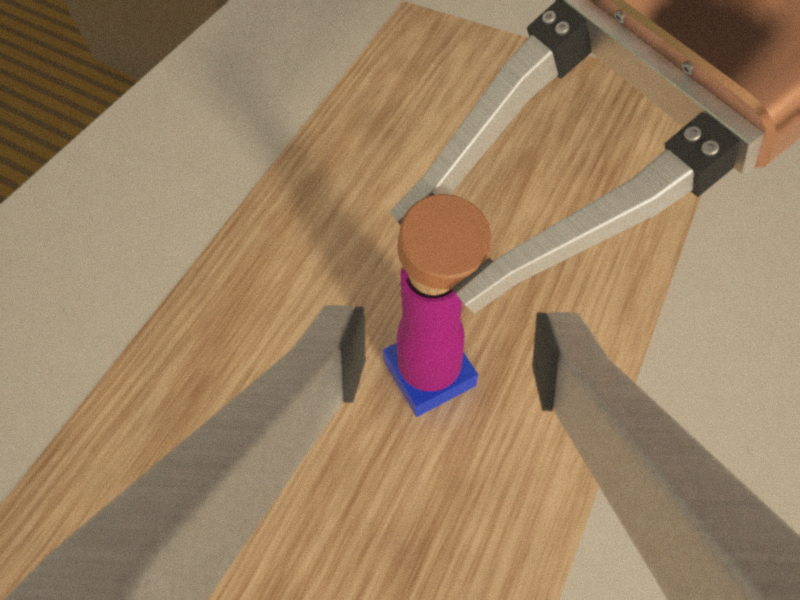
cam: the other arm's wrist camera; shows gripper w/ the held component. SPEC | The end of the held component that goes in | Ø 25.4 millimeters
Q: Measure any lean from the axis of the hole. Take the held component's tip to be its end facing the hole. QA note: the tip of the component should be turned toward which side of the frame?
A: Right
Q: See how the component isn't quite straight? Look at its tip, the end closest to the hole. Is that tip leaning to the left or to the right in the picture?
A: Left
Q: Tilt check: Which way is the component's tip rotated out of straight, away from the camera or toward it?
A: The tip is rotated 11° away from the camera.
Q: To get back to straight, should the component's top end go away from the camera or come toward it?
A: Away
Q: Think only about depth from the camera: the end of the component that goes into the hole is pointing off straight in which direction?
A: Away from the camera
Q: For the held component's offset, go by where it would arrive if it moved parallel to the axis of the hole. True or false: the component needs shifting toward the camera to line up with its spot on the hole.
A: False
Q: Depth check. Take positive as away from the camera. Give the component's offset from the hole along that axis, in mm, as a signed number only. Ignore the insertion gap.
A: -6.7
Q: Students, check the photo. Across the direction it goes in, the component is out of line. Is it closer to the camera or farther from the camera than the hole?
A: Closer
